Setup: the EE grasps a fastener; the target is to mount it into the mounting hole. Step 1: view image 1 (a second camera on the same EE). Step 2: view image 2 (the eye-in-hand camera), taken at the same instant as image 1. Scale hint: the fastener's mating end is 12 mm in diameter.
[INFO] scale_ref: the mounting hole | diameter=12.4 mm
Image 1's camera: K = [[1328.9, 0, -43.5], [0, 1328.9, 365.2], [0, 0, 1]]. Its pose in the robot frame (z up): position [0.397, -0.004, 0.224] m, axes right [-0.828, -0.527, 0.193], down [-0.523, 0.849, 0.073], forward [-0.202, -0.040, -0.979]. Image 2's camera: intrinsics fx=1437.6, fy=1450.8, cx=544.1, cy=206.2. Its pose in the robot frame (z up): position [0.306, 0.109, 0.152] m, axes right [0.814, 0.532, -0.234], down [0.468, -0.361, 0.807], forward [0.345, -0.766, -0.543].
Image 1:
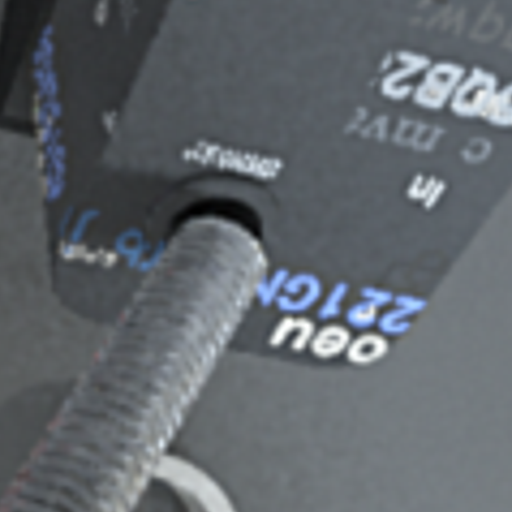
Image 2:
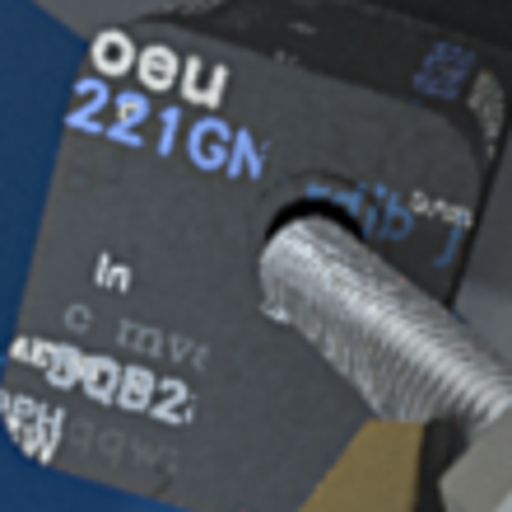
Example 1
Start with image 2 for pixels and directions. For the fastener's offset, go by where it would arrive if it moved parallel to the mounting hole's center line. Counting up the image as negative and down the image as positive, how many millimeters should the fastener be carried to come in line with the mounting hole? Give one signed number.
-1.0 mm
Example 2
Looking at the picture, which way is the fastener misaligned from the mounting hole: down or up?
Down
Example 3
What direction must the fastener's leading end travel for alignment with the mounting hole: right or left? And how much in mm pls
0.0 mm
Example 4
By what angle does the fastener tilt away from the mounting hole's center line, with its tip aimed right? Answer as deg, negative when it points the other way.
-28.9
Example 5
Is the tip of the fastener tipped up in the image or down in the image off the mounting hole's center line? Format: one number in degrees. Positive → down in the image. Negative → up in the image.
-1.0
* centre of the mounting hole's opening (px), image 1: (212, 235)
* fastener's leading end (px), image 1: (219, 256)
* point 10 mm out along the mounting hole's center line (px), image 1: (225, 289)
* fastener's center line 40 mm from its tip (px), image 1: (82, 480)
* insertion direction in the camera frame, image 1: [-0.01, -0.71, 0.70]
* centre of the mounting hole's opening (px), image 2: (315, 245)
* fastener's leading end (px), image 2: (308, 265)
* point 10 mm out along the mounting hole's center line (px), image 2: (299, 270)
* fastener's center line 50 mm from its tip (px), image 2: (484, 427)
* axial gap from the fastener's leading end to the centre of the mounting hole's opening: 5.1 mm
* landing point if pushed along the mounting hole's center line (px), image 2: (316, 253)
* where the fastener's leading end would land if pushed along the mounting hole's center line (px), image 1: (213, 229)
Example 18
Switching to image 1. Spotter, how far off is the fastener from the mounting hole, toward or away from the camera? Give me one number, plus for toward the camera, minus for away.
+1.0 mm
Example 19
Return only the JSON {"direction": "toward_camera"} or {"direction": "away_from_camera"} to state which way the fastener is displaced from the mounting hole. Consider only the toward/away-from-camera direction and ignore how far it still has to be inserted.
{"direction": "toward_camera"}
